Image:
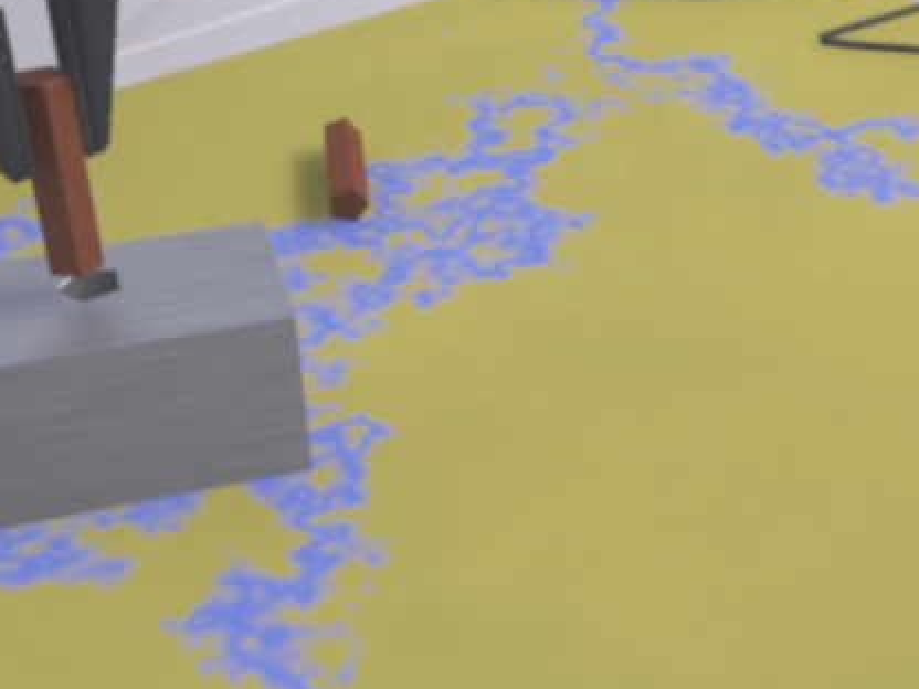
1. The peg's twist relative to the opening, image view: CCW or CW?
CCW
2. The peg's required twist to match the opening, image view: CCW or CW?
CW
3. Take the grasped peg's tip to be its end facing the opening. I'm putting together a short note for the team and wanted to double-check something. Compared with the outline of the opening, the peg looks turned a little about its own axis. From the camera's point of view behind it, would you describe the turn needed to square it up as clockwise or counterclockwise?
Clockwise
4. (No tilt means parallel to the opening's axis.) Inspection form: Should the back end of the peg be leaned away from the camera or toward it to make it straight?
The back end should be leaned 3.1° toward the camera.
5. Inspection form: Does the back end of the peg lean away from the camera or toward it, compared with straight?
The back end leans 3.1° away from the camera.
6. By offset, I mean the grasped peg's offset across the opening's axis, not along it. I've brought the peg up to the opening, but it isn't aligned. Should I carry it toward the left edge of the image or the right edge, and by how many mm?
The right edge, 1.6 mm
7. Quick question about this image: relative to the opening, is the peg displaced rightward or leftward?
It's displaced leftward.
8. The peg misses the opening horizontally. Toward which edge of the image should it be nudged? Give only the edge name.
right
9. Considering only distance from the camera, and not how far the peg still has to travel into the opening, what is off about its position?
It is too close to the camera
